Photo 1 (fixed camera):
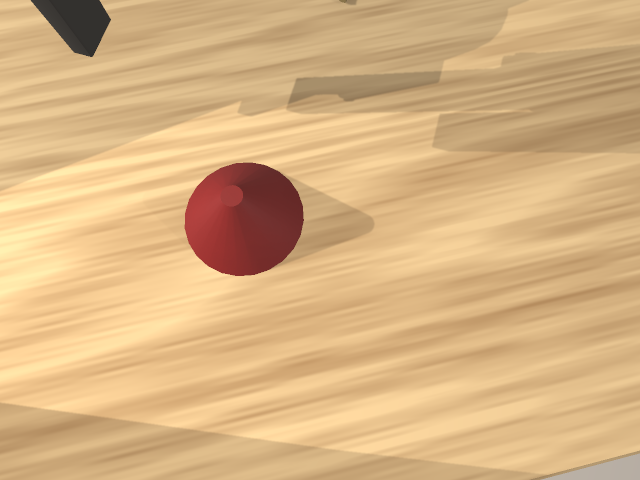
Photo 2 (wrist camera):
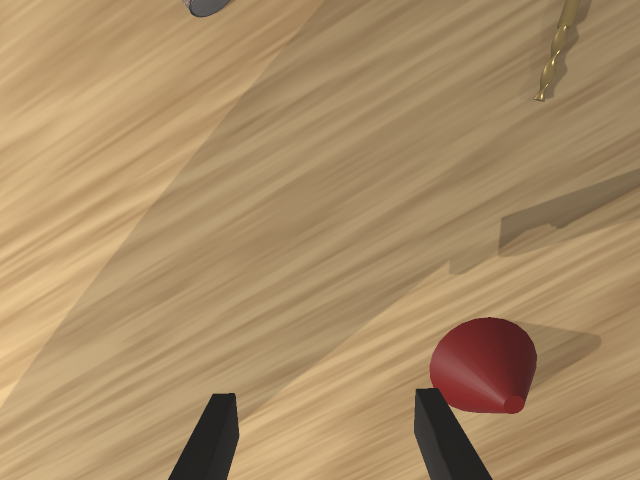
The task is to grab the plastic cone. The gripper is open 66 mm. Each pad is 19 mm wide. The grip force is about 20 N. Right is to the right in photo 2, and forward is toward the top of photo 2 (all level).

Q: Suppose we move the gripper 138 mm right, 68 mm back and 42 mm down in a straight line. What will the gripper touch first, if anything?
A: Nothing
